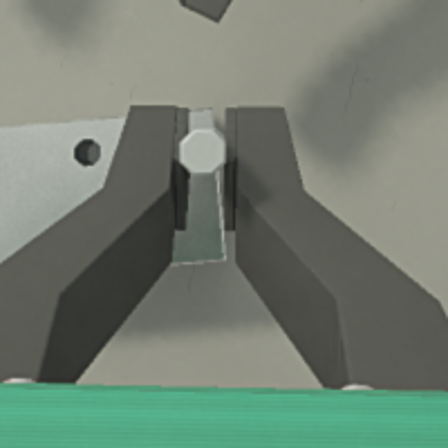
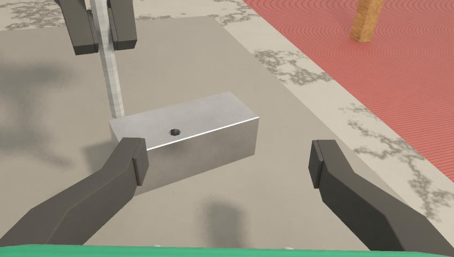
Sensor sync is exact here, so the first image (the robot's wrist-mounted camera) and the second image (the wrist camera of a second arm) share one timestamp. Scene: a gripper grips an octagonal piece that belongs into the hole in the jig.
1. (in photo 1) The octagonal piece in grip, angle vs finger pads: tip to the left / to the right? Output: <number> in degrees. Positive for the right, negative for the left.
0
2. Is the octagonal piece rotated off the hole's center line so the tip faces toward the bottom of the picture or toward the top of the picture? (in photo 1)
up
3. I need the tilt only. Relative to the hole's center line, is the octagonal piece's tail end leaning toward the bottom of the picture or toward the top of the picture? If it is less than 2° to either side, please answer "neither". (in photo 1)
down
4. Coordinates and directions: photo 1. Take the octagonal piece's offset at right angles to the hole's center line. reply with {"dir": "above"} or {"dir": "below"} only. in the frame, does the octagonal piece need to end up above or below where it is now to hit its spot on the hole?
{"dir": "below"}
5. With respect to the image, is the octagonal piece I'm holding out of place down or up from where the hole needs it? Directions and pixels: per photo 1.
up
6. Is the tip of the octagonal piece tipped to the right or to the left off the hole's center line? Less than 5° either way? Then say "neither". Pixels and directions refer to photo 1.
neither
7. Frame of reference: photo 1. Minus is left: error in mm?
31 mm
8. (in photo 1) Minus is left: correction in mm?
-31 mm
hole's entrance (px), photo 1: [87, 152]
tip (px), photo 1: [209, 141]
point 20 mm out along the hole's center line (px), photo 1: [73, 151]
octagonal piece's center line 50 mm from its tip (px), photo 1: [205, 147]
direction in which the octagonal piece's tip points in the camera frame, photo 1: [0.02, 0.05, 1.00]
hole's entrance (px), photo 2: [174, 132]
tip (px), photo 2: [118, 115]
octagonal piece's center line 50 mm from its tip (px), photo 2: [101, 22]
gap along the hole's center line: 21 mm
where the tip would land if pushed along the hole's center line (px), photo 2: [123, 145]
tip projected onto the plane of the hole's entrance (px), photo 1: [211, 143]
